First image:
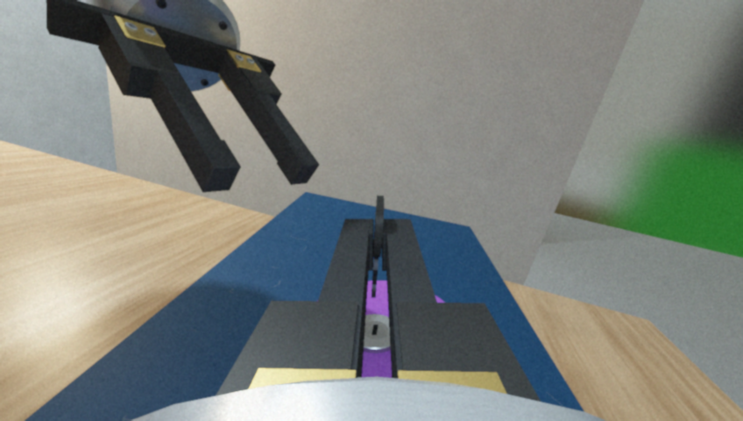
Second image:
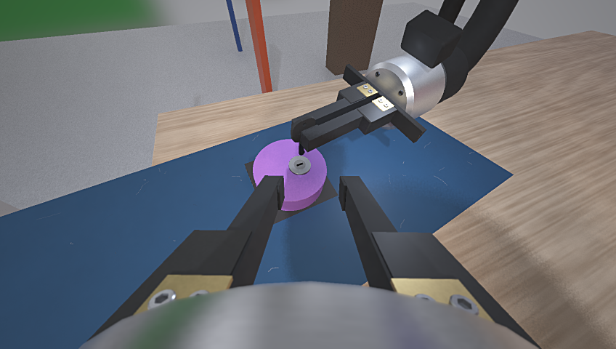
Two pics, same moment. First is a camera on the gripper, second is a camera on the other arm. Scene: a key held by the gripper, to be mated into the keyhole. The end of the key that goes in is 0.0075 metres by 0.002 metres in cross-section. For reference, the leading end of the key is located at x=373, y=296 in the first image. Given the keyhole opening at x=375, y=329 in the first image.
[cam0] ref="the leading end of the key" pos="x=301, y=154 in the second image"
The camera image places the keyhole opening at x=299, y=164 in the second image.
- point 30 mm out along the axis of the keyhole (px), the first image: x=375, y=276
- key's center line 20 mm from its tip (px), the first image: x=376, y=258
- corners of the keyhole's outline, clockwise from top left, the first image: x=373, y=324, x=378, y=324, x=376, y=335, x=371, y=334
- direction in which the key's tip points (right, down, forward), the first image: [-0.06, 0.95, 0.32]
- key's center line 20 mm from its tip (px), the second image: x=302, y=141
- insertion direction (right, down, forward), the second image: [-0.08, 0.51, 0.86]
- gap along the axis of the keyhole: 20 mm
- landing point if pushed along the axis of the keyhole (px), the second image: x=300, y=164
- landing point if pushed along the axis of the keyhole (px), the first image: x=372, y=330

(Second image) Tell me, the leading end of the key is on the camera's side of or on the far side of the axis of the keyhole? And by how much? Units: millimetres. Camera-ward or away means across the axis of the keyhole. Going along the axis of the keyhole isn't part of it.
0 mm

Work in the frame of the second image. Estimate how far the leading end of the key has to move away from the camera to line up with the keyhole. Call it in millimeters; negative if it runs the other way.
0

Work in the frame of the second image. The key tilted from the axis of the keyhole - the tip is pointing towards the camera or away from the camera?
towards
